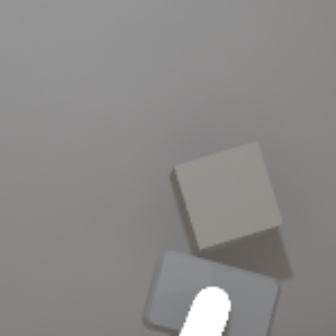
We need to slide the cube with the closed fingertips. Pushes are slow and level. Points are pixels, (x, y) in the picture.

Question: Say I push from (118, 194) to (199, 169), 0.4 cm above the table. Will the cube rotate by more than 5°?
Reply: Yes.
